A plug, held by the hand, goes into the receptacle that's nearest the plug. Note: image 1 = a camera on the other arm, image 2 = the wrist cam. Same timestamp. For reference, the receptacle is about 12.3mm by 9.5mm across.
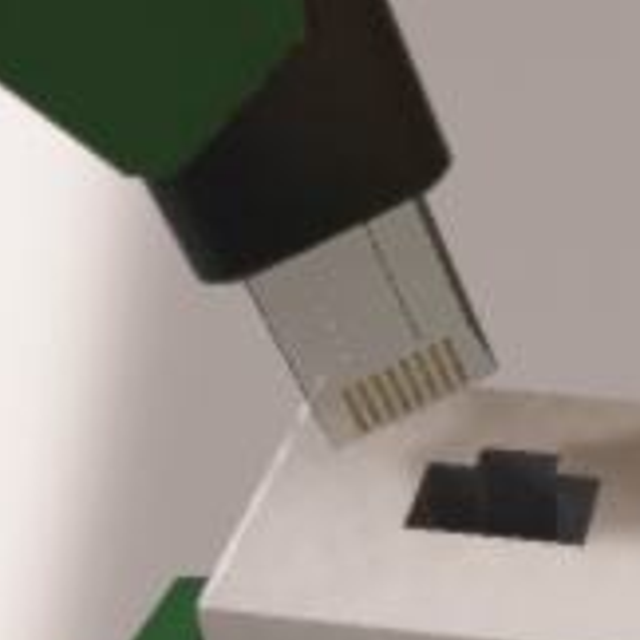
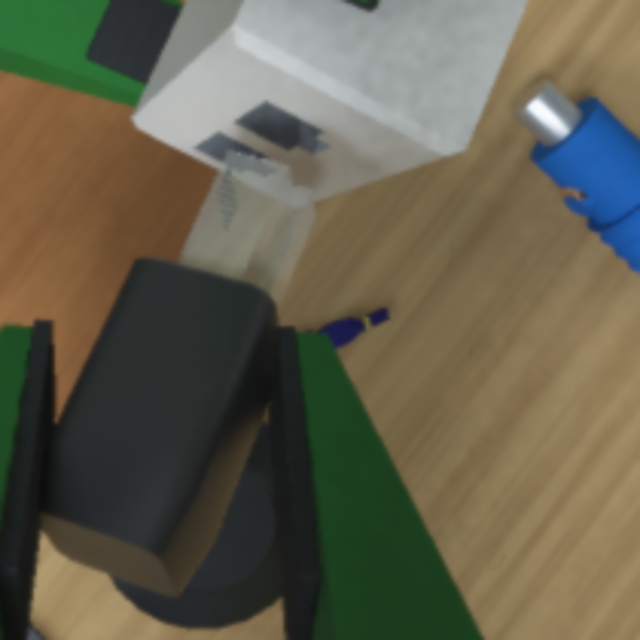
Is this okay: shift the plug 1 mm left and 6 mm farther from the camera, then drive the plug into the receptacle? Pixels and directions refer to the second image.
Not yet. Swing the plug's tail end 17° farther from the camera, pivoting on its tip. Turn it 32° clockwise, as seen from its tail end. Then make that move, and push it straight in.
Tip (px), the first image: (404, 389)
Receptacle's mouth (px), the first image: (503, 502)
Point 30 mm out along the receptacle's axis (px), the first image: (479, 85)
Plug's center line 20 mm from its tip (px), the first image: (274, 118)
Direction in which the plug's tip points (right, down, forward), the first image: [0.30, 0.73, 0.61]
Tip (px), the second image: (264, 189)
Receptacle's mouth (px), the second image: (277, 126)
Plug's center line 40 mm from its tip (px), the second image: (112, 540)
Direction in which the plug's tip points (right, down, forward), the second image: [0.38, -0.82, 0.43]
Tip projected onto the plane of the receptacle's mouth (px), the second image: (296, 116)
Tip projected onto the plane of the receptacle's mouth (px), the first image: (415, 493)
